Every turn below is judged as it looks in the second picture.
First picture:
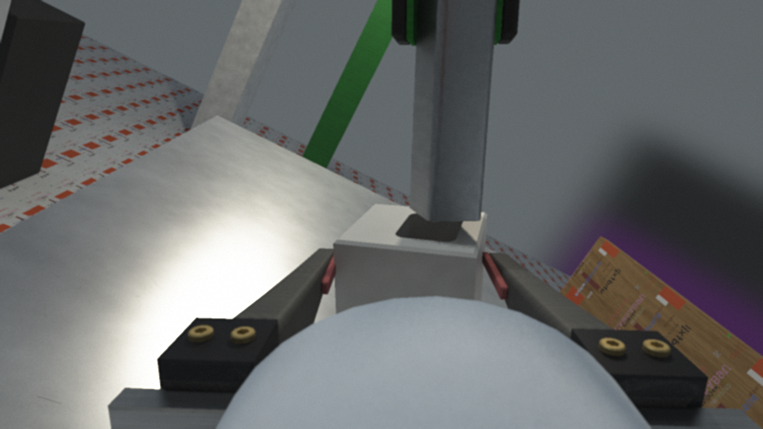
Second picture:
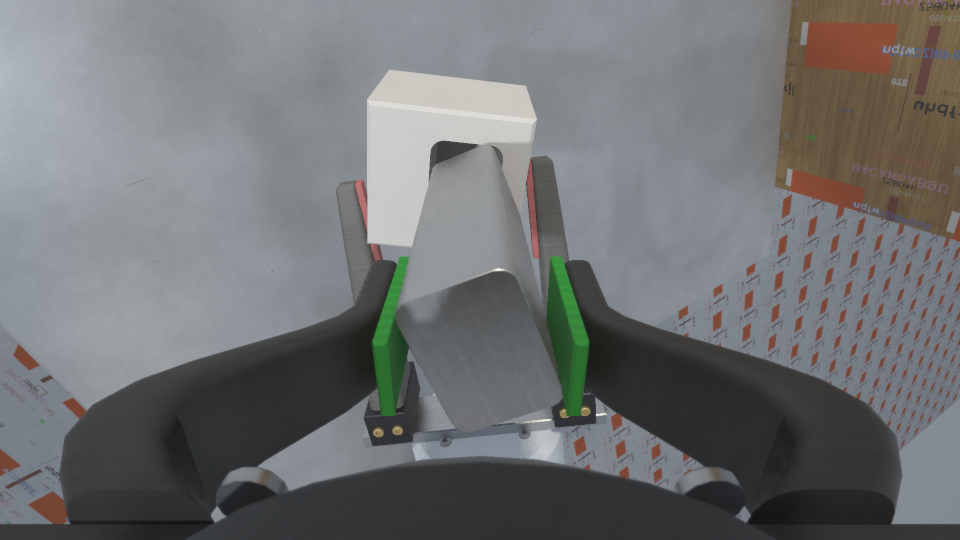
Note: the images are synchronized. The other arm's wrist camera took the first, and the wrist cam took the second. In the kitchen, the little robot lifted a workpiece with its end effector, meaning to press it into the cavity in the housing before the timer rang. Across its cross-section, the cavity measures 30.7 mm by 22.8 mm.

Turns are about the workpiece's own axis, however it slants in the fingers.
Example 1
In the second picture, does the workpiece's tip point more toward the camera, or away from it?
away

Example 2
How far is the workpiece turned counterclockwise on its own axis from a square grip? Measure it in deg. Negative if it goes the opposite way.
22

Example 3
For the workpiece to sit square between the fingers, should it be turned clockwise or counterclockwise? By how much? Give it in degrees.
22° clockwise
